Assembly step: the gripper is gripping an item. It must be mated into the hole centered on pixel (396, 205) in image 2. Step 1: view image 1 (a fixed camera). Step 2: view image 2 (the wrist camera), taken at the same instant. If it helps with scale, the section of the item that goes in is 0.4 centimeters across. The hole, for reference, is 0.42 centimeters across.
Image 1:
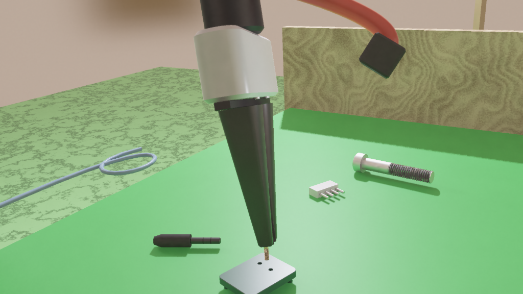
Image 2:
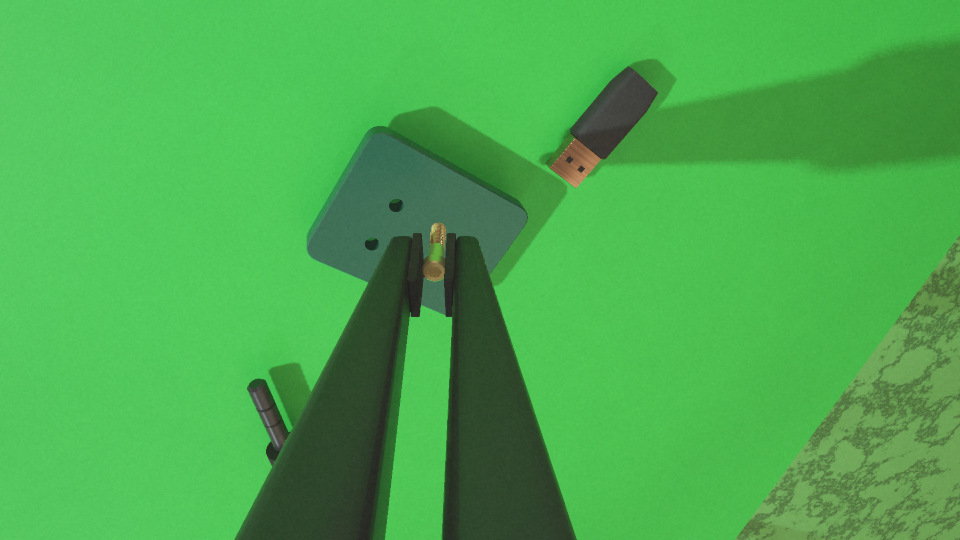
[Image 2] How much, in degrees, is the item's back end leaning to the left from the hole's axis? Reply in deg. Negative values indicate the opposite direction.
14
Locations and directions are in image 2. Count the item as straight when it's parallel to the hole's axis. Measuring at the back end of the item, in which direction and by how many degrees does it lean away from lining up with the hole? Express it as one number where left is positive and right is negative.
+14°
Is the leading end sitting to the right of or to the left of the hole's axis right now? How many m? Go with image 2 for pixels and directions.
right, 0.0091 m
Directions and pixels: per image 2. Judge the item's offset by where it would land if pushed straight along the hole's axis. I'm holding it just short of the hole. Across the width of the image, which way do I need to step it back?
To the left.
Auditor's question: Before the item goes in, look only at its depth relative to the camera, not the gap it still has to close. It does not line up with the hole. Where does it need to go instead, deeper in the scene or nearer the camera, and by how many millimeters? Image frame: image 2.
Nearer the camera, 2.7 mm
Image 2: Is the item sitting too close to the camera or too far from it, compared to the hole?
Too far
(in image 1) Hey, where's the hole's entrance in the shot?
(270,269)
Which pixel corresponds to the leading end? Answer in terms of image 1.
(266,259)
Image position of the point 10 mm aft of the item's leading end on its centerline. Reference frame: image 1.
(266,248)
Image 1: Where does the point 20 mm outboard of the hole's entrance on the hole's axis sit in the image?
(269,249)
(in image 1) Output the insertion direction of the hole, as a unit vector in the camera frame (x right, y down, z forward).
[0.05, 0.94, 0.33]
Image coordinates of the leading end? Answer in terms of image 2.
(438,228)
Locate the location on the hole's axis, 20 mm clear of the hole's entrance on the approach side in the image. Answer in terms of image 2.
(405,238)
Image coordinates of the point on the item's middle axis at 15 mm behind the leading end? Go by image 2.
(435,260)
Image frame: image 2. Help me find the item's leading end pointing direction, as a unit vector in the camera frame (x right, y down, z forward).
[0.00, -0.58, 0.81]
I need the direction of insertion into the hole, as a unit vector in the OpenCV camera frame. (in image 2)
[-0.22, -0.51, 0.83]
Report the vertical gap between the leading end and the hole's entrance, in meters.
0.0155 m
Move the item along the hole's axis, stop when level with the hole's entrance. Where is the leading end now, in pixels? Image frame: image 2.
(429,204)
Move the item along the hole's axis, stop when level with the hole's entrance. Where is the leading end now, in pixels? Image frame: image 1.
(267,275)
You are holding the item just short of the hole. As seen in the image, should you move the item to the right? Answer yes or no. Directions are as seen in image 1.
Yes
